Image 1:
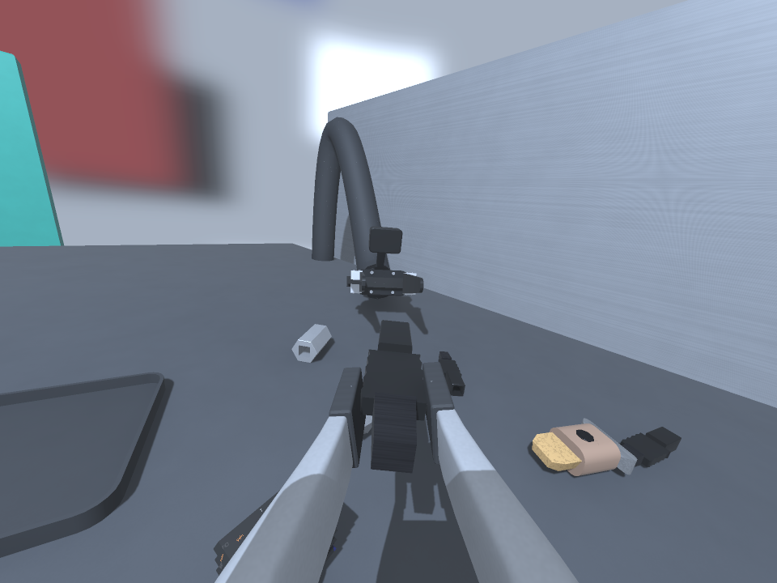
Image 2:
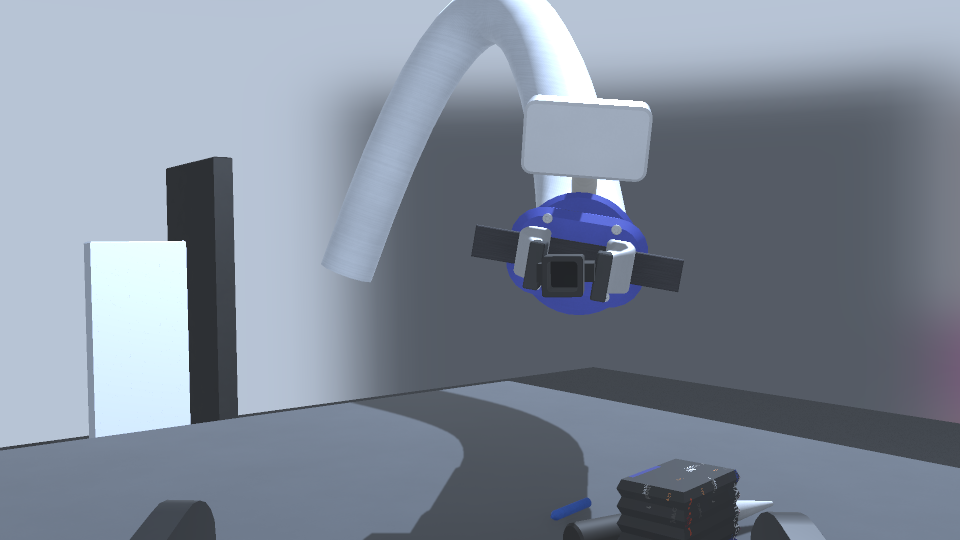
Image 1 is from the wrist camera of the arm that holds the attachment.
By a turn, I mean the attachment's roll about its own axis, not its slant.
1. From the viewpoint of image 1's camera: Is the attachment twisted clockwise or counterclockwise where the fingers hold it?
Clockwise
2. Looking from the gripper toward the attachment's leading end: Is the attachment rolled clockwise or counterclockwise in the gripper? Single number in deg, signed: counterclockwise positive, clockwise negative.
-10
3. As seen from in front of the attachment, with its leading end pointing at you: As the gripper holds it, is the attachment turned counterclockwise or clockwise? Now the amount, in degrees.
10° counterclockwise
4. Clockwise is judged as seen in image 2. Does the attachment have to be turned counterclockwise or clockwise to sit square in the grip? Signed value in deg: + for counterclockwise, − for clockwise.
-10
